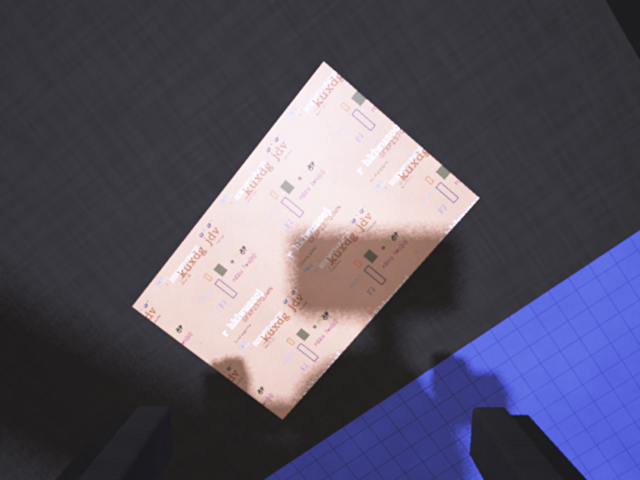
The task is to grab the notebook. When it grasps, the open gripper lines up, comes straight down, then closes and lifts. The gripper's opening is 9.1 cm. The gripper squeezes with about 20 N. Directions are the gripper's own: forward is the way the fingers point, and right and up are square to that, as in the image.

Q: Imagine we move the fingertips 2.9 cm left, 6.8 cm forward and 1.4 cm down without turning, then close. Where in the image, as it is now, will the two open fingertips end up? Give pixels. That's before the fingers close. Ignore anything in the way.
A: (171, 365) and (354, 365)

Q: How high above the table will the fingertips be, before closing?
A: 1.6 cm

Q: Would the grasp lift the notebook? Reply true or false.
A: false
